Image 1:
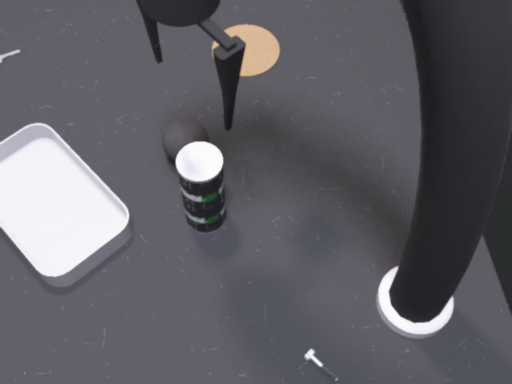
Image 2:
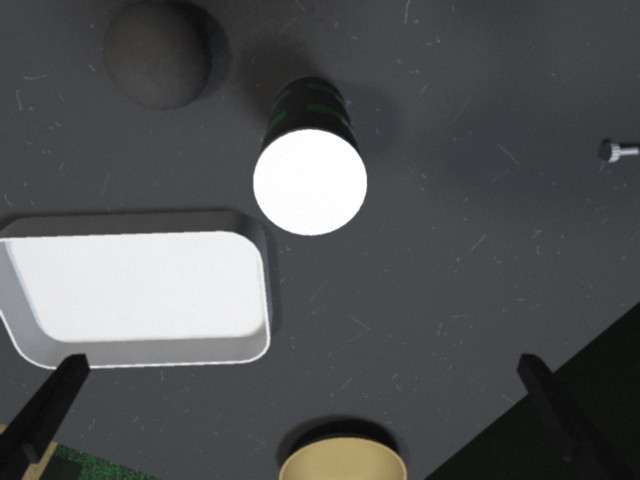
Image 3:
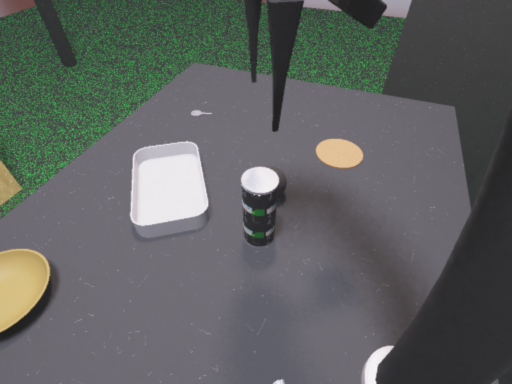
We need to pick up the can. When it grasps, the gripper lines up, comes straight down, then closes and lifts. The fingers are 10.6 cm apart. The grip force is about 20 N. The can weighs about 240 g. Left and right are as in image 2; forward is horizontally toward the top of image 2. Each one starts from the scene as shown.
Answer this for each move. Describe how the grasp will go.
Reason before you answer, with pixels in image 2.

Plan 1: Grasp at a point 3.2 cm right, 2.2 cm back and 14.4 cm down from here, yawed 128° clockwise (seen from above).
Open fingertips: (306, 264) and (438, 124)
Their height above the table: 10.8 cm
Way in: clear.
Between the pads: nothing. They close 0.7 cm to the side of it.
Answer: The fingers miss it, and close on air.

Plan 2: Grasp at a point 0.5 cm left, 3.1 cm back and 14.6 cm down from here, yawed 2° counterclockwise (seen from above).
Open fingertips: (204, 214) and (395, 211)
Their height above the table: 10.6 cm
Way in: clear.
The fingers overlap it by 2.8 cm from their tips.
They meet a corner or a slope.
That's too steep for friction to hold.
Answer: It slips out as the fingers close.

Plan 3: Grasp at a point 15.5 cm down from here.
Open fingertips: (208, 152) and (405, 155)
Their height above the table: 9.7 cm
Way in: clear.
The fingers overlap it by 3.7 cm from their tips.
Width at the pads: 5.2 cm
Once gripped, the pads press on it head-on.
Weight: about 240 g
Center of mass: (309, 142), 0.3 cm horizontally from the middle of where it's gripped
The pads can hold that.
Answer: It's held firmly, and lifts cleanly.

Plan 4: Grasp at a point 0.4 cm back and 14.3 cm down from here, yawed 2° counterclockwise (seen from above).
Open fingertips: (206, 170) and (409, 167)
Their height above the table: 10.8 cm
Way in: clear.
The fingers overlap it by 2.6 cm from their tips.
Width at the pads: 5.2 cm
Once gripped, the pads press on it head-on.
Weight: about 240 g
Center of mass: (309, 142), 0.3 cm horizontally from the middle of where it's gripped
The pads can hold that.
Answer: It's held firmly, and lifts cleanly.

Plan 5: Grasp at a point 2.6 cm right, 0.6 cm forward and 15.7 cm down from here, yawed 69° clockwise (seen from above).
Open fingertips: (321, 42) and (382, 224)
Their height above the table: 9.5 cm
Way in: clear.
The fingers overlap it by 3.9 cm from their tips.
They meet a corner or a slope.
That's too steep for friction to hold.
Answer: It slips out as the fingers close.

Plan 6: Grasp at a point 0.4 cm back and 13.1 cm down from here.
Open fingertips: (201, 176) and (414, 179)
Their height above the table: 12.1 cm
Way in: clear.
The fingers overlap it by 1.3 cm from their tips.
Width at the pads: 5.2 cm
Once gripped, the pads press on it head-on.
Weight: about 240 g
Center of mass: (309, 142), 0.3 cm horizontally from the middle of where it's gripped
The pads can hold that.
Answer: It's held firmly, and lifts cleanly.
